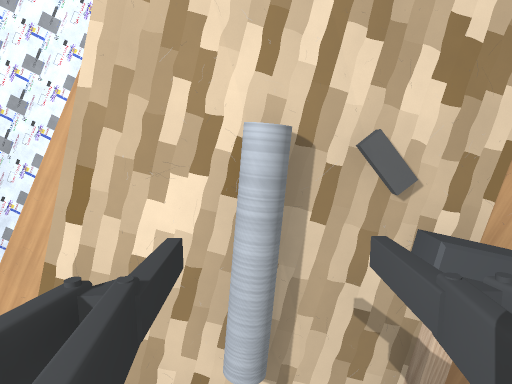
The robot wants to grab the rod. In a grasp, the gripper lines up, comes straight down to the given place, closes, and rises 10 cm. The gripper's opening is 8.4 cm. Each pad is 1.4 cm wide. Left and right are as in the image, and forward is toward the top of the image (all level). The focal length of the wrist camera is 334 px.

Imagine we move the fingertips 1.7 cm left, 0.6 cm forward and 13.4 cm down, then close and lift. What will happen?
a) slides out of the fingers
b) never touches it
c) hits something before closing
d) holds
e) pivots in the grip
d

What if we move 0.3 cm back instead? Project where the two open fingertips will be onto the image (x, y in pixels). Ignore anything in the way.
(183, 258) and (369, 256)

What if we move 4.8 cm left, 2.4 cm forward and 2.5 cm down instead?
(97, 191) and (262, 190)

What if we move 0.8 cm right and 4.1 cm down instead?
(212, 229) and (359, 227)

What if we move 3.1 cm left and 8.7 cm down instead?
(165, 212) and (284, 211)

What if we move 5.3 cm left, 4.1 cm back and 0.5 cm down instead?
(78, 332) and (253, 330)

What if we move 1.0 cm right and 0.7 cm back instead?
(205, 267) and (391, 265)

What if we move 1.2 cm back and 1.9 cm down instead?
(191, 264) and (356, 262)

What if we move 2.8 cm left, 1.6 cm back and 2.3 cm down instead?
(140, 268) and (300, 266)
